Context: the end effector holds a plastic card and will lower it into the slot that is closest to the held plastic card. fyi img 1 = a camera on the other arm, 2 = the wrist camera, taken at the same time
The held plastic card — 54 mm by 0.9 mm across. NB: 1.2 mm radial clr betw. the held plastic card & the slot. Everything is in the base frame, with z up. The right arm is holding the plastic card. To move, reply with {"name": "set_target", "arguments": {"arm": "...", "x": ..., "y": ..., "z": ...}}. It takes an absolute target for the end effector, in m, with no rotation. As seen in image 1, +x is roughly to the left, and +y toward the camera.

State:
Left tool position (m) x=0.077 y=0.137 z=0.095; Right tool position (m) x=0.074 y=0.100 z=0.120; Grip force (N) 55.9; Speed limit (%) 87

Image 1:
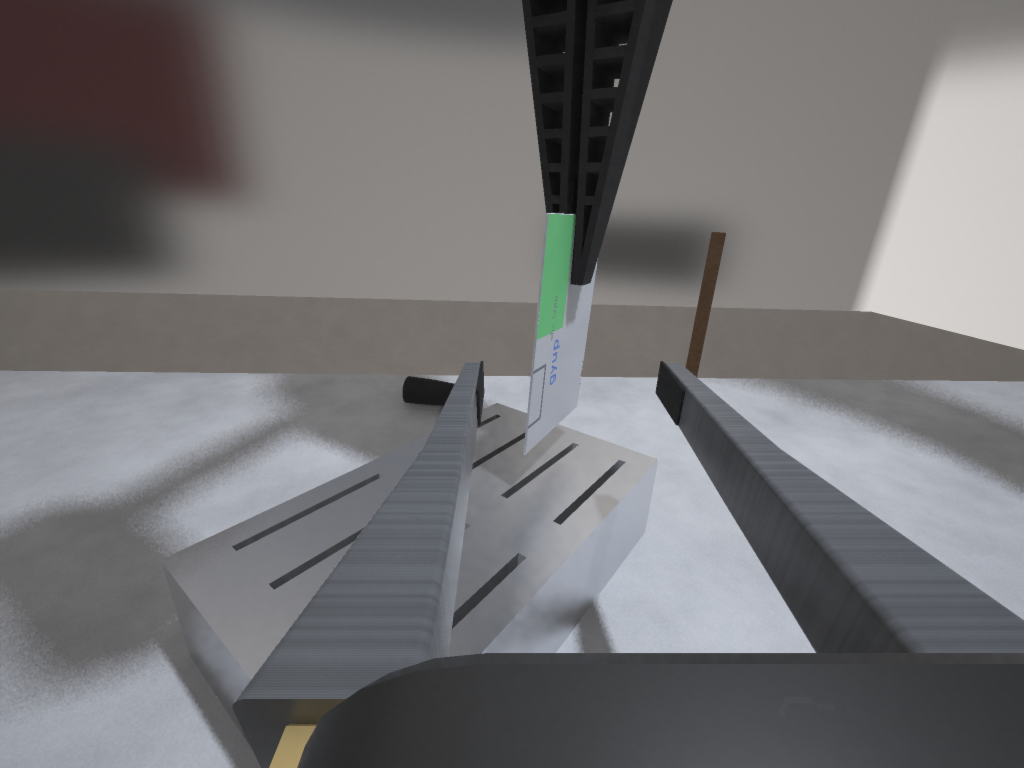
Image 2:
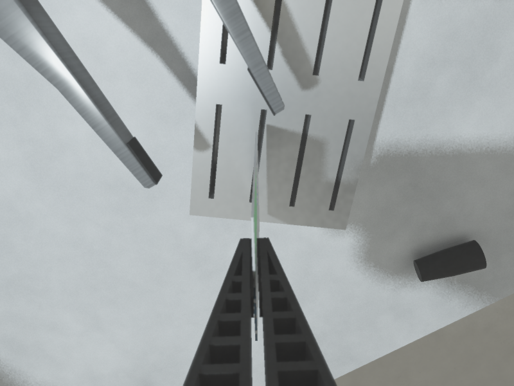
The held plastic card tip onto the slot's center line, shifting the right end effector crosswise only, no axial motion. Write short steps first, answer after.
Now at x=0.074 y=0.100 z=0.120
Move by x=0.003 y=0.005 z=0.000
x: 0.074 + 0.003 = 0.077
y: 0.100 + 0.005 = 0.105
z: 0.120 + 0.000 = 0.120
Answer: {"name": "set_target", "arguments": {"arm": "right", "x": 0.077, "y": 0.105, "z": 0.120}}
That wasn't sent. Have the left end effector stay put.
{"name": "set_target", "arguments": {"arm": "left", "x": 0.077, "y": 0.137, "z": 0.095}}
